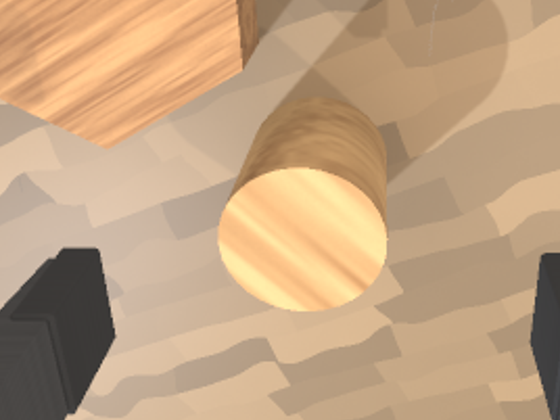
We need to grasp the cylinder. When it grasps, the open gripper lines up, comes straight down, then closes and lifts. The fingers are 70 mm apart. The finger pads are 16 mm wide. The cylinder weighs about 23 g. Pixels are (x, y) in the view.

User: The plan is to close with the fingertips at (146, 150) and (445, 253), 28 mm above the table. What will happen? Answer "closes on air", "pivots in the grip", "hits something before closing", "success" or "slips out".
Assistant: success
